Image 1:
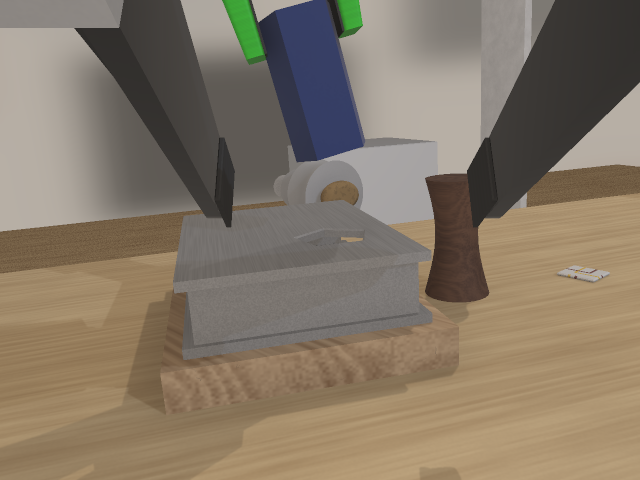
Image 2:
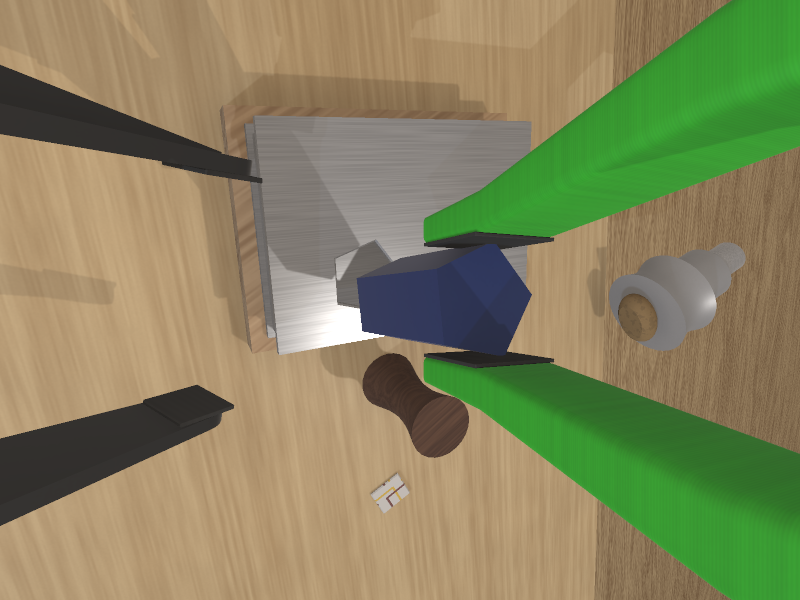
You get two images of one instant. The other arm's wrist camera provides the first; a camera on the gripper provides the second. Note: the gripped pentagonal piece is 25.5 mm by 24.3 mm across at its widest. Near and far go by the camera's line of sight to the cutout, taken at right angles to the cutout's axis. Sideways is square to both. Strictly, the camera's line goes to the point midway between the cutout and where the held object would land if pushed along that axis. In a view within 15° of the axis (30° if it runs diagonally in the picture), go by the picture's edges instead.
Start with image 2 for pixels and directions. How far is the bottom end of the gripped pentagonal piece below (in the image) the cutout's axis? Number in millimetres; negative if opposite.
+3.0
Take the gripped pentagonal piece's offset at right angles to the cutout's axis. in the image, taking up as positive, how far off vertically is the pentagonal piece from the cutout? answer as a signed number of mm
-3.0 mm
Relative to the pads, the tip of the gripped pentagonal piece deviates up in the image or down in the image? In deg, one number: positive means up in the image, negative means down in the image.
0
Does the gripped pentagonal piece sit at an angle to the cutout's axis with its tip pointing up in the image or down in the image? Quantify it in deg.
down, 11 degrees
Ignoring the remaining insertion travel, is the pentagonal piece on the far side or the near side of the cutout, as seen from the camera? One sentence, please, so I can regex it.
It is on the near side.
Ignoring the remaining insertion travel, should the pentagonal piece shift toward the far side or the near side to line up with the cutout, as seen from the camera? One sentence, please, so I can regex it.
It should shift toward the far side.
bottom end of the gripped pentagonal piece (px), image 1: (333, 152)
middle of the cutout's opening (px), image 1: (332, 235)
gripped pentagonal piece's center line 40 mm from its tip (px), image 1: (300, 32)
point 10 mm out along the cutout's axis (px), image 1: (330, 208)
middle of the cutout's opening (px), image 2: (366, 277)
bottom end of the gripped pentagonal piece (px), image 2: (392, 300)
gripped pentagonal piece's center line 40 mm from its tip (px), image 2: (466, 301)
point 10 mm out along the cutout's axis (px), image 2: (377, 282)
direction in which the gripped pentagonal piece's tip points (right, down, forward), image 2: [-0.43, 0.00, 0.90]
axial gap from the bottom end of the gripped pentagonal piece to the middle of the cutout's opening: 30.0 mm
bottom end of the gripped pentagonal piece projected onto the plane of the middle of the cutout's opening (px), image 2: (358, 282)
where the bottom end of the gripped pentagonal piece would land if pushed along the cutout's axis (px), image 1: (338, 237)
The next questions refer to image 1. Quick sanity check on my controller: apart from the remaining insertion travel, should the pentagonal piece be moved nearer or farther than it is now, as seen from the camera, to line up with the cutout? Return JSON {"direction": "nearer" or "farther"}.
{"direction": "farther"}
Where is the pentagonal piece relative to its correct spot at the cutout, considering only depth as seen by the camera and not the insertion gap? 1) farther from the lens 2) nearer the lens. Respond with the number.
2
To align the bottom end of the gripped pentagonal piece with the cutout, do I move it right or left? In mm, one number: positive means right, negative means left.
-2.2
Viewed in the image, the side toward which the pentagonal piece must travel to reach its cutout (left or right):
Left
